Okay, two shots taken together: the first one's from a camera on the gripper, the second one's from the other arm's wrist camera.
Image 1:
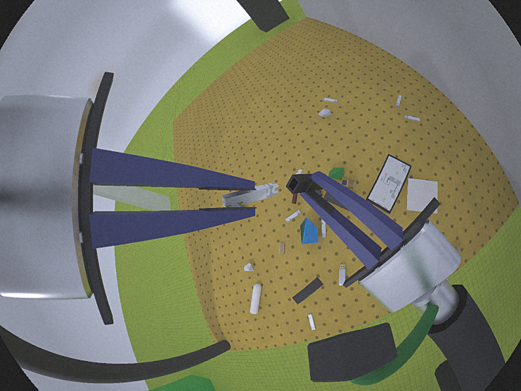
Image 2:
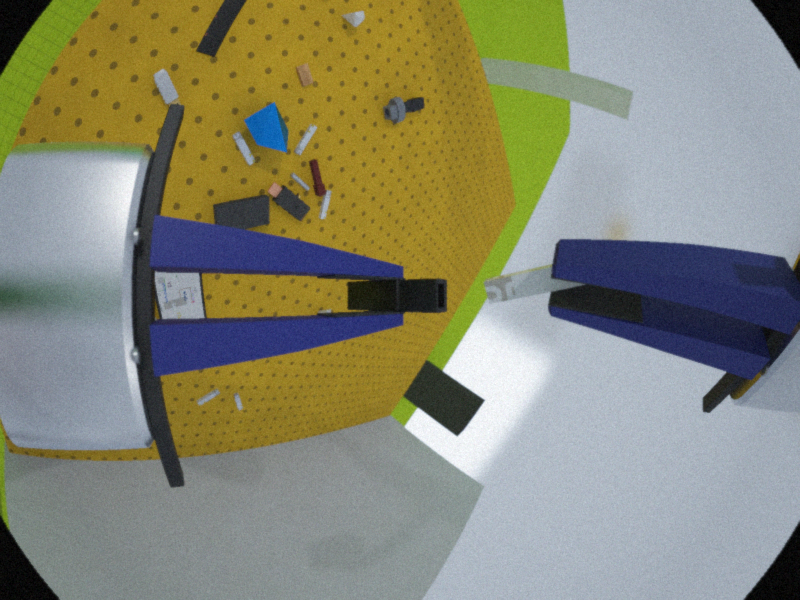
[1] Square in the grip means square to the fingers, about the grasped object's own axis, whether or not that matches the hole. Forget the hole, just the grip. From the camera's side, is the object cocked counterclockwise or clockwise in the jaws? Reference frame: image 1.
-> clockwise
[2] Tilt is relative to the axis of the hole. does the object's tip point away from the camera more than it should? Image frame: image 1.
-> no
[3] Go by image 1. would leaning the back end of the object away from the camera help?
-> no
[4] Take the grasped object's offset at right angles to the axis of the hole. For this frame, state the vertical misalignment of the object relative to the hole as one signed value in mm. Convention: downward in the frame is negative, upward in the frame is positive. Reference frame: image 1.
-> -2.2 mm
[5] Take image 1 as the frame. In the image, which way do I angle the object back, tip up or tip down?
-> Tip down
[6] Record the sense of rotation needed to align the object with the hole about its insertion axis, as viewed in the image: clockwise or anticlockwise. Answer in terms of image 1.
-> clockwise
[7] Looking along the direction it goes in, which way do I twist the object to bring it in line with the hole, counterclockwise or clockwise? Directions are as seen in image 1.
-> Twist it 17° clockwise.
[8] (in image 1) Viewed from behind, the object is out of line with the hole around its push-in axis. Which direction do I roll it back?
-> Clockwise
